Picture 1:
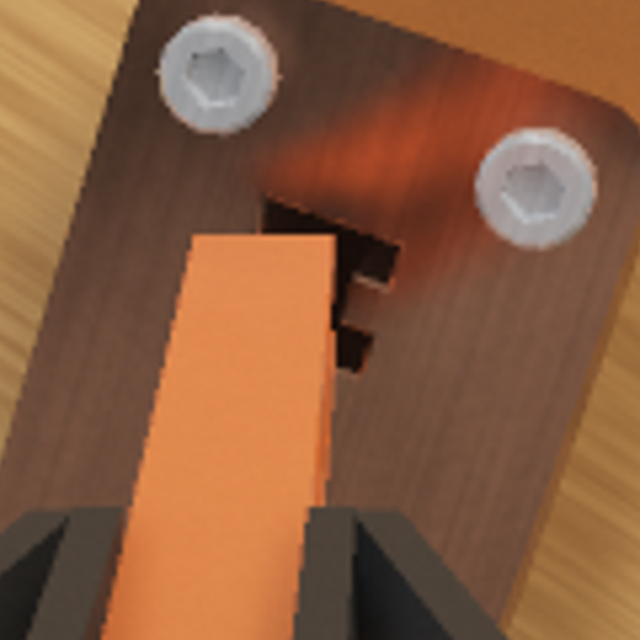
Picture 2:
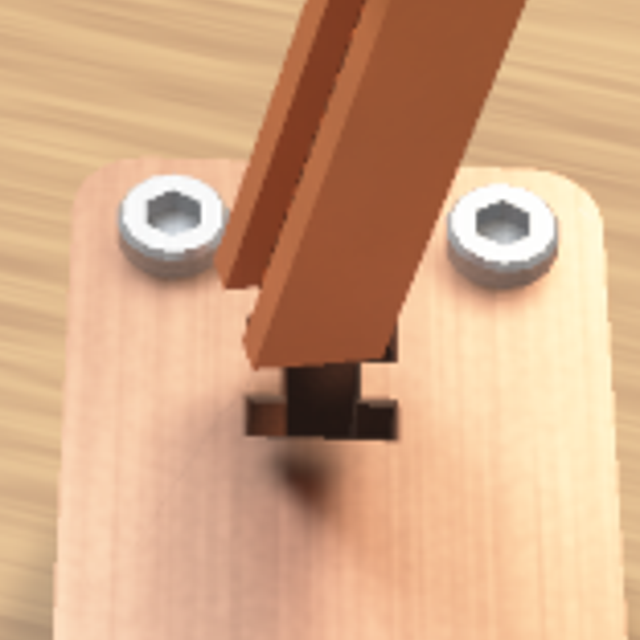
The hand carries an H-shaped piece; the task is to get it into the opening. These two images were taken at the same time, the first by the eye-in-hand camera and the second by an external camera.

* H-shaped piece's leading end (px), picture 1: (265,299)
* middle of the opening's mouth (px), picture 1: (312,287)
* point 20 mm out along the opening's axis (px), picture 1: (218,405)
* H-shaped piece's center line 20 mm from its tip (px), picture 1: (243,450)
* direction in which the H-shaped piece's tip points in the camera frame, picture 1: [0.00, -0.24, 0.97]
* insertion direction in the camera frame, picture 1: [0.18, -0.18, 0.97]
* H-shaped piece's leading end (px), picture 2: (297,309)
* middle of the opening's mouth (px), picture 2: (321,378)
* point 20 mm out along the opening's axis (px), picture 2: (337,131)
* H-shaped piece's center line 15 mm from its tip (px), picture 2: (366,127)
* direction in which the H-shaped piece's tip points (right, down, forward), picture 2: [-0.15, 0.68, 0.72]
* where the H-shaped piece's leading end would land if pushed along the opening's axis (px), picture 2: (293,371)
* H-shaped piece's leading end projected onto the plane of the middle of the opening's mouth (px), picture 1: (288,272)
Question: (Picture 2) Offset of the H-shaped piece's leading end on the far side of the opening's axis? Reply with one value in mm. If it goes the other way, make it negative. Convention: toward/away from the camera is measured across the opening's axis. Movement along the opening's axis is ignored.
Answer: 0
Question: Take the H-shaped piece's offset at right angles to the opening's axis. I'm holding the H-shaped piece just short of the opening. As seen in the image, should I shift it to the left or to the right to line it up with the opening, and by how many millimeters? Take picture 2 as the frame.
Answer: To the right, 1 mm
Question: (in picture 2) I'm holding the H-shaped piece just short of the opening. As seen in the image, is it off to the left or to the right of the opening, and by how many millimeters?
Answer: To the left, 1 mm
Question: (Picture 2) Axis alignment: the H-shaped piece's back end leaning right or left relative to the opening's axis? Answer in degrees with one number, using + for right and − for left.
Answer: 11
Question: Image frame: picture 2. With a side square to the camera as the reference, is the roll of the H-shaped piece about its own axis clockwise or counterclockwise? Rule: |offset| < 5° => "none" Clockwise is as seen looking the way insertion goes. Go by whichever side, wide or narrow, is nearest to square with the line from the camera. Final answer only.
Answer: counterclockwise
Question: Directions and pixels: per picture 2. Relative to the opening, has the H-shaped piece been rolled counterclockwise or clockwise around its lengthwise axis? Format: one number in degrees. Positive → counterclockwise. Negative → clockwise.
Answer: 17
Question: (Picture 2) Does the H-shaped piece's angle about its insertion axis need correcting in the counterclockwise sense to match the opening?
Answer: No.
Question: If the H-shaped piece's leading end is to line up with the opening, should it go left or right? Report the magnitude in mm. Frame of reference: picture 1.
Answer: right, 1 mm
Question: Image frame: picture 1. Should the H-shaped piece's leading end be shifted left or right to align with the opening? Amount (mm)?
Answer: right, 1 mm
